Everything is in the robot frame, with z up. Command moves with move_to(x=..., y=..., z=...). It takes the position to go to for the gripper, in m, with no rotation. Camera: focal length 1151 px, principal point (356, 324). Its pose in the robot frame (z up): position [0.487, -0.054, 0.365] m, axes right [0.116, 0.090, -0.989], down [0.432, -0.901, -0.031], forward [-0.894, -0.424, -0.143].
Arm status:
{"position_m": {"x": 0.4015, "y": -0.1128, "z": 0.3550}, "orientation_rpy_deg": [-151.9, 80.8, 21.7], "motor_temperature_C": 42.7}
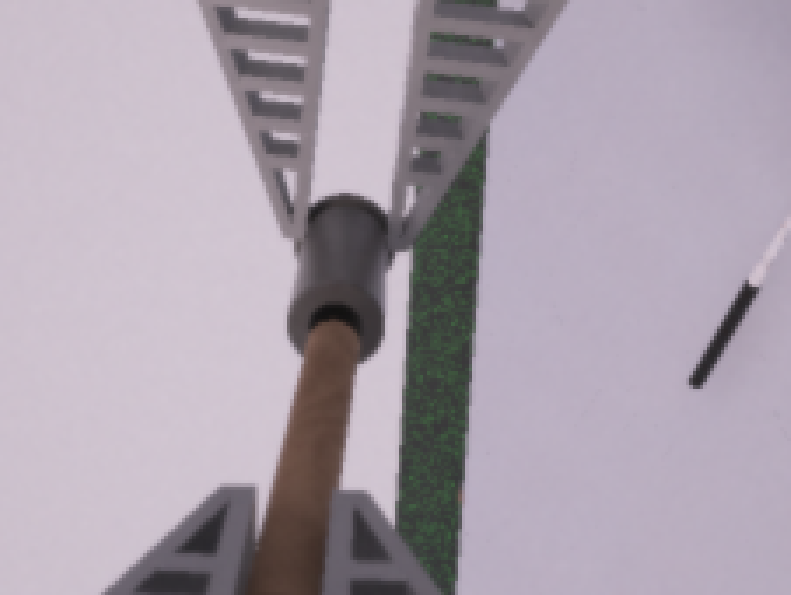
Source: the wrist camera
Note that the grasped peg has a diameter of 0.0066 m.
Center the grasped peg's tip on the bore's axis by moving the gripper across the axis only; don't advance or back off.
move_to(x=0.4015, y=-0.1126, z=0.3550)
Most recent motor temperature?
42.7 C
